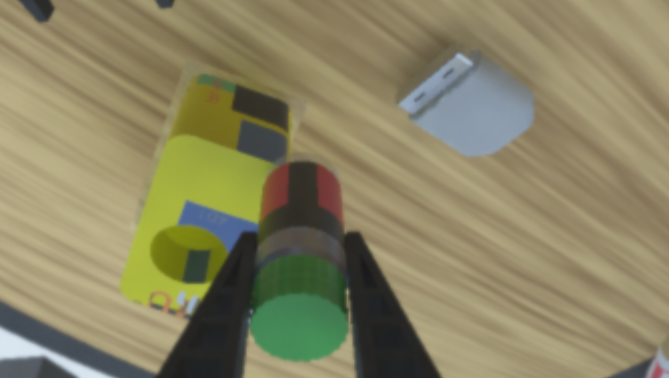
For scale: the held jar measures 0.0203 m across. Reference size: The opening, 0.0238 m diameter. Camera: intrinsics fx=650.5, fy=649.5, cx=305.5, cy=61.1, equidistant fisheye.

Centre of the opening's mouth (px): [189, 255]
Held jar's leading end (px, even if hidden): [302, 181]
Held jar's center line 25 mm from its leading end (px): [301, 237]
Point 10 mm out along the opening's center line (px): [184, 278]
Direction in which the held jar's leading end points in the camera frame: [0.00, -0.36, 0.93]
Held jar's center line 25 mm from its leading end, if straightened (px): [301, 242]
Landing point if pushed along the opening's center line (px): [302, 178]

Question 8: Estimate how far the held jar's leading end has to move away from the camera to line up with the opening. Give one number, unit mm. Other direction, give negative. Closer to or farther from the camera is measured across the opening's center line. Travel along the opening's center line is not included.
33

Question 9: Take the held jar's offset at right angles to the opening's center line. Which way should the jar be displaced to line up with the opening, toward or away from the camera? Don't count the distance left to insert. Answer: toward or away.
away

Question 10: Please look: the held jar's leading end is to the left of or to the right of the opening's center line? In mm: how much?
28 mm right

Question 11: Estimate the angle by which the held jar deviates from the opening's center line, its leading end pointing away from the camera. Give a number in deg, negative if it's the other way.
3

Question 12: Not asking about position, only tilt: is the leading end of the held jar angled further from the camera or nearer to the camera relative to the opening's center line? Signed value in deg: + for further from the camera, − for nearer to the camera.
3
